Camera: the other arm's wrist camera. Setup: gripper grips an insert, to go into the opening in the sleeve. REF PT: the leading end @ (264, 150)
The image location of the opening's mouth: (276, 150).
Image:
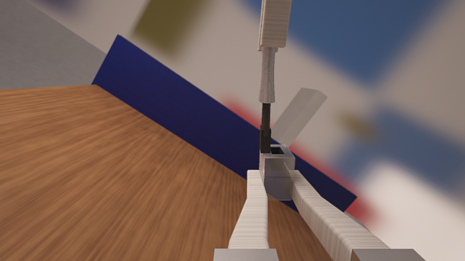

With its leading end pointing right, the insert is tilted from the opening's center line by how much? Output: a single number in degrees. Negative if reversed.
0.0
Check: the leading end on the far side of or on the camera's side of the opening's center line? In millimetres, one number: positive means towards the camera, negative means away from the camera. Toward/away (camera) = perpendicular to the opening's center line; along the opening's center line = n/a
+1
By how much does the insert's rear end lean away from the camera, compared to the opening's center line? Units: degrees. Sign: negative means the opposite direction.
0.0
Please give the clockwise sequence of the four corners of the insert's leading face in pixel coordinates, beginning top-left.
(259, 147), (268, 147), (269, 153), (260, 153)
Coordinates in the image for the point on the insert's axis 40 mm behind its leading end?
(267, 70)
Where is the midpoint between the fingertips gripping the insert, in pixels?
(269, 48)
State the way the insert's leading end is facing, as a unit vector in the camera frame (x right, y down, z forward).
[0.00, 0.97, 0.26]
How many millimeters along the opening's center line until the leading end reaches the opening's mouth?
0 mm
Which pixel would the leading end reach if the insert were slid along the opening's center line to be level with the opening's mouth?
(264, 150)
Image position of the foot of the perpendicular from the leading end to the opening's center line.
(276, 150)
